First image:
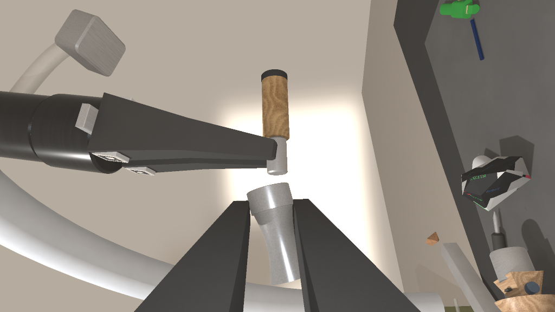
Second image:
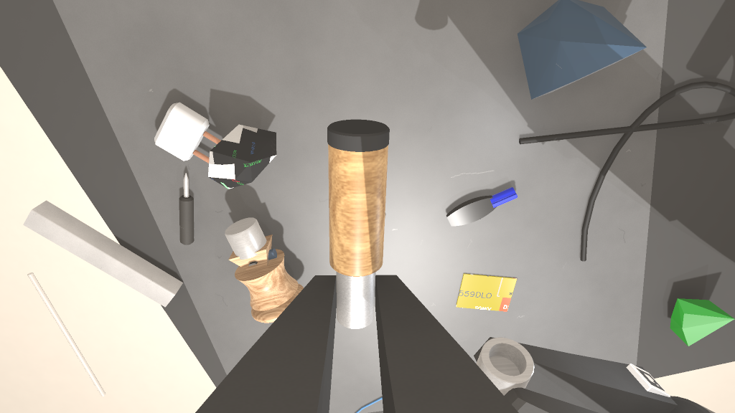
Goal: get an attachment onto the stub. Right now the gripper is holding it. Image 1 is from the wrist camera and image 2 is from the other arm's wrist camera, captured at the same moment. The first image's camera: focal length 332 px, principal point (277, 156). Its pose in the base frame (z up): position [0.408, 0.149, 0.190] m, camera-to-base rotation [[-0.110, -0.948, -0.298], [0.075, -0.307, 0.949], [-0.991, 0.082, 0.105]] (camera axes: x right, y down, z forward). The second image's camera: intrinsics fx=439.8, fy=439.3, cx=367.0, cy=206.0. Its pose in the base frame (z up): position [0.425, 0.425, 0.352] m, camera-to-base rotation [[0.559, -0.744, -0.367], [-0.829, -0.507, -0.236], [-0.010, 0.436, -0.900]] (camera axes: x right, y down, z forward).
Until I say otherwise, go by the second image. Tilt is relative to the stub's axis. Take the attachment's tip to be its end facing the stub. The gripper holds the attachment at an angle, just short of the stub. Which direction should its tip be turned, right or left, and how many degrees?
Left, 5 degrees

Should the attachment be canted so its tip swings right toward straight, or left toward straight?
Left

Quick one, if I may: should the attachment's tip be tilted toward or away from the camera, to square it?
Away

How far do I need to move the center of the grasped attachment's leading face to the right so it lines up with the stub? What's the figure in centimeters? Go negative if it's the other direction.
-6.2

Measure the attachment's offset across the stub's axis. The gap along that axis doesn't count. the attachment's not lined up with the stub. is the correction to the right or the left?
to the left

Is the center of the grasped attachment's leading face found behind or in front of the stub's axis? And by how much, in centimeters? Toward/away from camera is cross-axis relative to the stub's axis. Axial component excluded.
Behind, 1.5 cm

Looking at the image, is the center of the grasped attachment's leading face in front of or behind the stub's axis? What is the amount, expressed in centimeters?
Behind, 1.5 cm

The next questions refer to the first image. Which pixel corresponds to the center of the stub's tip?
(277, 173)

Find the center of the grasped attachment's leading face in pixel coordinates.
(267, 188)

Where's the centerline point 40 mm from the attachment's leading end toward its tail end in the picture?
(288, 269)

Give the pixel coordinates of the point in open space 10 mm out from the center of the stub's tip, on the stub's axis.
(277, 187)

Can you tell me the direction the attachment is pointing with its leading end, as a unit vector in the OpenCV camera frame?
[-0.25, -0.94, 0.23]

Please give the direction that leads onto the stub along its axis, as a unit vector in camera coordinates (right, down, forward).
[-0.03, -0.97, 0.26]

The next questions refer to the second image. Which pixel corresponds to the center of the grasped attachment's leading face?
(507, 359)

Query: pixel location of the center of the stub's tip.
(355, 318)

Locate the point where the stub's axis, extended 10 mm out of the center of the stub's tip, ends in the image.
(354, 338)

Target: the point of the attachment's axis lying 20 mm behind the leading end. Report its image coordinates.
(495, 385)

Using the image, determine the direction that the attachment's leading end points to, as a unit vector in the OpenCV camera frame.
[0.07, -0.79, -0.61]

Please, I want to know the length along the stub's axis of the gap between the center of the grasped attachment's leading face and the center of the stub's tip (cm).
2.1 cm

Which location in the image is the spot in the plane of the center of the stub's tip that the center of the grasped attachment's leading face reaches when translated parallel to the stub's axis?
(515, 318)

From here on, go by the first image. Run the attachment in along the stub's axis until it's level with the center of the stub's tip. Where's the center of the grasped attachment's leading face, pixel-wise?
(266, 148)

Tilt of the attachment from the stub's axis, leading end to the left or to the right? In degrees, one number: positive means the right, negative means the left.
-13

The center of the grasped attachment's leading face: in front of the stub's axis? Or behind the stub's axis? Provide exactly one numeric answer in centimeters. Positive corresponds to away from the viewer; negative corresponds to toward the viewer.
-6.3

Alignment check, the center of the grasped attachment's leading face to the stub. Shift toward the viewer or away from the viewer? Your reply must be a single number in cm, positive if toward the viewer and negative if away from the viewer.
-6.3
